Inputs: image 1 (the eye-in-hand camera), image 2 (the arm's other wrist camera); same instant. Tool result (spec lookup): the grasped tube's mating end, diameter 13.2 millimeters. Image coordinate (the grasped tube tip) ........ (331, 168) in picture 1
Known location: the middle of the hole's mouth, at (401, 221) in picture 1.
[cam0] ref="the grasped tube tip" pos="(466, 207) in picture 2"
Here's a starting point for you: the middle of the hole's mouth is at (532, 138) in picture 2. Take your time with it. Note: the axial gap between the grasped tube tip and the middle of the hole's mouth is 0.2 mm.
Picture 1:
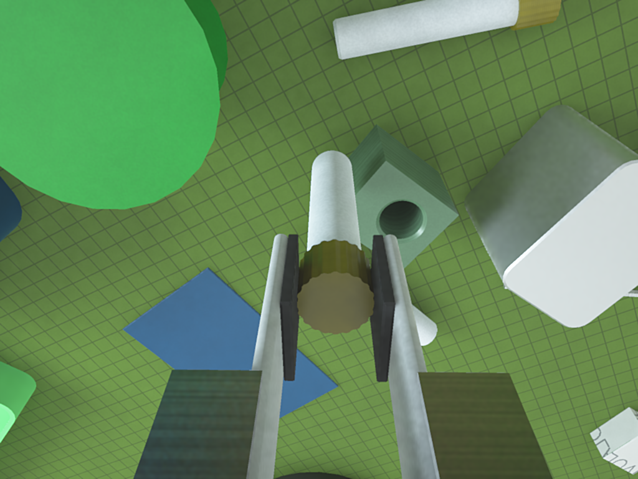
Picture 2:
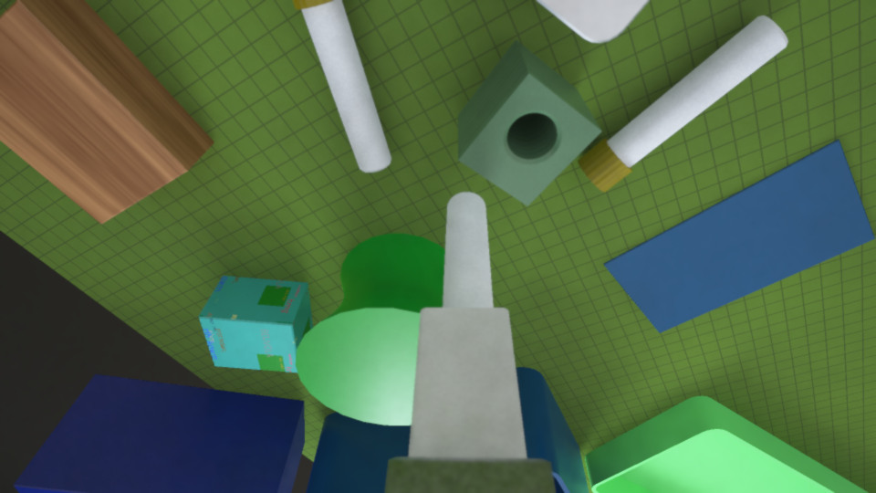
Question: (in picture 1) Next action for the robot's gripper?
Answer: Move the grasped tube 21 mm right and 25 mm away from the camera. Then guide it straight in.
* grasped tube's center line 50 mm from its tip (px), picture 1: (334, 247)
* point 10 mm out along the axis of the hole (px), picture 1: (405, 236)
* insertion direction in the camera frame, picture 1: [0.01, -0.52, 0.85]
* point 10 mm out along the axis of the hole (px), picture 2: (536, 153)
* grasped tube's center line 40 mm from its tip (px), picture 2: (467, 285)
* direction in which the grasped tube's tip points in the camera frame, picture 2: [0.04, -0.61, 0.79]
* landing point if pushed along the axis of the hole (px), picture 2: (466, 206)
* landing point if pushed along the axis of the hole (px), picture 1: (331, 168)
